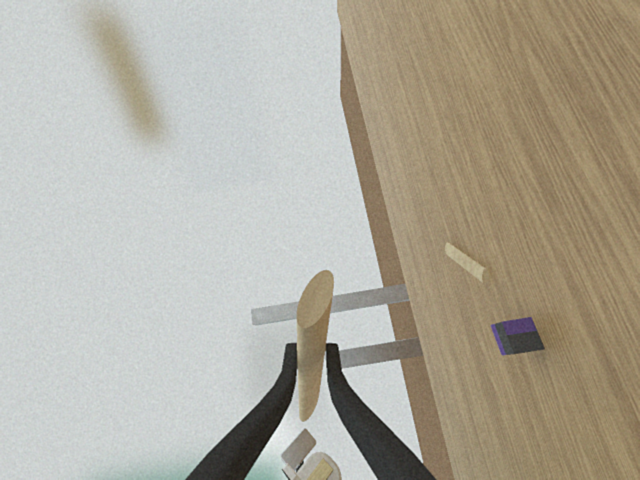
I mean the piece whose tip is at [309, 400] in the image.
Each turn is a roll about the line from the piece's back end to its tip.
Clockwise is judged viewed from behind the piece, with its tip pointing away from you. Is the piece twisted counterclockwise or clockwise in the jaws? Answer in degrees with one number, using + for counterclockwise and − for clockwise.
-21.4

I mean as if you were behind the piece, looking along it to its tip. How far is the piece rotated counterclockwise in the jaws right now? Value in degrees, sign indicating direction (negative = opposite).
-21.4

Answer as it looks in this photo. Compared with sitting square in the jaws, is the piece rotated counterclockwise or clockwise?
Clockwise
